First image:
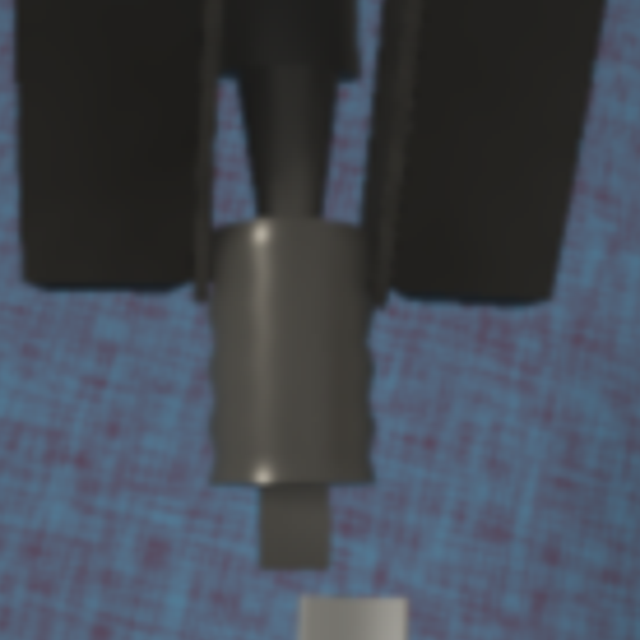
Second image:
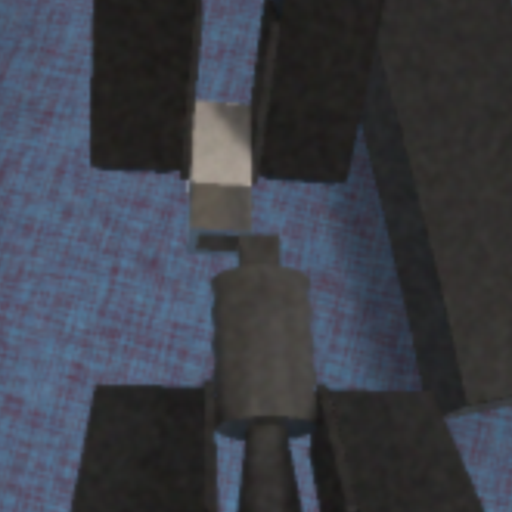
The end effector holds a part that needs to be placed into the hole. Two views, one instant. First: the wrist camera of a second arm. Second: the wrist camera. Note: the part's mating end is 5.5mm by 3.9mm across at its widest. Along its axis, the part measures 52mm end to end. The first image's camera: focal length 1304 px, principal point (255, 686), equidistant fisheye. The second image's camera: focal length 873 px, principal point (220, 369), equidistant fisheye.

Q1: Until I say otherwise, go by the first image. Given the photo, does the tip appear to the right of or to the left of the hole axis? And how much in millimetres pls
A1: left, 5 mm
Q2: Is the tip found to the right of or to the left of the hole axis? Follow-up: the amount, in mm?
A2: left, 5 mm
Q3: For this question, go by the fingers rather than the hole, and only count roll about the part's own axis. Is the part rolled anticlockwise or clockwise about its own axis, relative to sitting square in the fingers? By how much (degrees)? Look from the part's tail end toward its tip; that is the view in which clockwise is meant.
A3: Unclear from this view: probably between 18° clockwise and 14° anticlockwise. A closer look or another angle would help.
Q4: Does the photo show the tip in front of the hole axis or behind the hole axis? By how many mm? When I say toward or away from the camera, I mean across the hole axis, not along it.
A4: in front, 5 mm
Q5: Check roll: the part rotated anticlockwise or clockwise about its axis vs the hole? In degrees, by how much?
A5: Unclear from this view: somewhere between 6° clockwise and 25° anticlockwise. A closer look or another angle would help.
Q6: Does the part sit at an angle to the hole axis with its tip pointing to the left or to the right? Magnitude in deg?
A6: right, 1°
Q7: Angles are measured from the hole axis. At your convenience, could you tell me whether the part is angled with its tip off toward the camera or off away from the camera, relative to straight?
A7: Away
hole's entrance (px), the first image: (350, 597)
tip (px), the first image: (293, 569)
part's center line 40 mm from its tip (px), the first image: (287, 87)
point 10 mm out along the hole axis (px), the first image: (351, 478)
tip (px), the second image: (258, 241)
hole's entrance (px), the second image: (218, 242)
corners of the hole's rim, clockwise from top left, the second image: (198, 233), (242, 235), (238, 252), (195, 249)
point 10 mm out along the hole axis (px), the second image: (218, 305)
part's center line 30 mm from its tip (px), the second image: (267, 448)
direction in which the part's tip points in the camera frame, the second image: [-0.02, -0.91, 0.41]
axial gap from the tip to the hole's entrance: 2 mm
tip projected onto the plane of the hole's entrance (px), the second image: (258, 228)
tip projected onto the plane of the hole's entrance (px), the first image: (293, 596)
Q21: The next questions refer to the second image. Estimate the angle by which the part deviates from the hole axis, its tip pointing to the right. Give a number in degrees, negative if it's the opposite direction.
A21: -1
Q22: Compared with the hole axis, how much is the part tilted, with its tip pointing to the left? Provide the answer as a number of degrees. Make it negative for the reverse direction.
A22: 1
